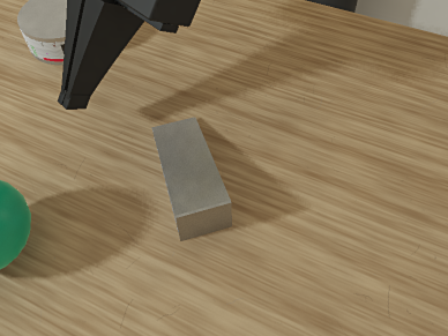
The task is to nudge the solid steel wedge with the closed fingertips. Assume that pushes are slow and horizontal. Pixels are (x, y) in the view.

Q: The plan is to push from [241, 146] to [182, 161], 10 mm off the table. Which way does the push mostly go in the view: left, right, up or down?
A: left

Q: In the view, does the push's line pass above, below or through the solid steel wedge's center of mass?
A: Above it

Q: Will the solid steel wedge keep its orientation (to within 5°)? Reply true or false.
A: false
